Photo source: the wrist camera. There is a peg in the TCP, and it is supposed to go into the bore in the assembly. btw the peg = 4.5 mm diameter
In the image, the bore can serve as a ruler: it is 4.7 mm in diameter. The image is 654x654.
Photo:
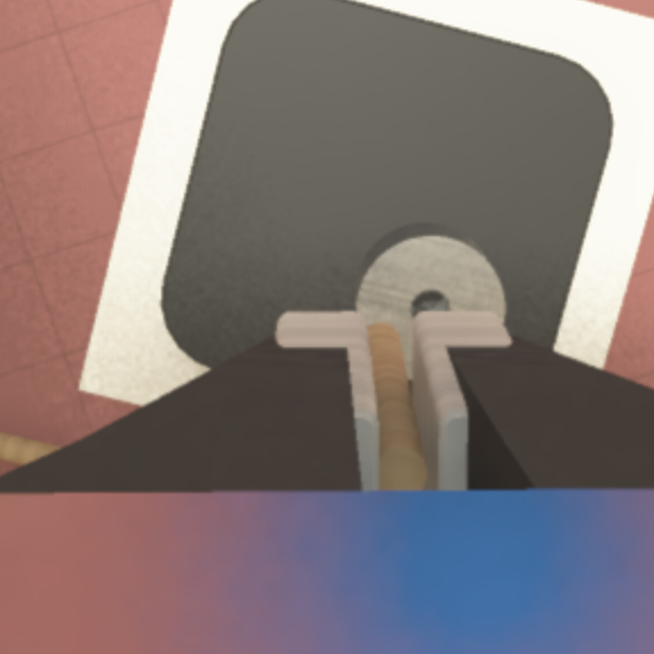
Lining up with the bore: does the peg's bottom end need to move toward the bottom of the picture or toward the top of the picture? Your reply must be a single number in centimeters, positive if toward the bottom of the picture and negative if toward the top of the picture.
0.04
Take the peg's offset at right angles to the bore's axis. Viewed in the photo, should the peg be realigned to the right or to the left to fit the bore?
Right
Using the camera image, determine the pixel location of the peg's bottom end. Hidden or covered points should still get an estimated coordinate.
(380, 341)
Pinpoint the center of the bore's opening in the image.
(430, 309)
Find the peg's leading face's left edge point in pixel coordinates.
(361, 341)
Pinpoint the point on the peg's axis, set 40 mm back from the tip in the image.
(395, 440)
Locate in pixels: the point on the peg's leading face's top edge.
(380, 322)
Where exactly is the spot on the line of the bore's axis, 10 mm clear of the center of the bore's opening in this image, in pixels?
(436, 325)
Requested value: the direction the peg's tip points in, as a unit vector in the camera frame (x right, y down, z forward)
[-0.02, -0.14, 0.99]
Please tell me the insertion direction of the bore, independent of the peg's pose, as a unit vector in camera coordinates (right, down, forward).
[-0.02, -0.14, 0.99]
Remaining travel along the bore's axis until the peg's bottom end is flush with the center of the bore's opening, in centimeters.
Hard to tell from nearly end-on: probably 0.60 to 2.70 cm. A side view would settle it.
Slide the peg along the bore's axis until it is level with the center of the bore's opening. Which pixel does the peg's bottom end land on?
(375, 306)
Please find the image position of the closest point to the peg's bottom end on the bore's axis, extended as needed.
(442, 344)
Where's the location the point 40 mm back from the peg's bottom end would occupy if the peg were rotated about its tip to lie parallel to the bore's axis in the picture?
(395, 437)
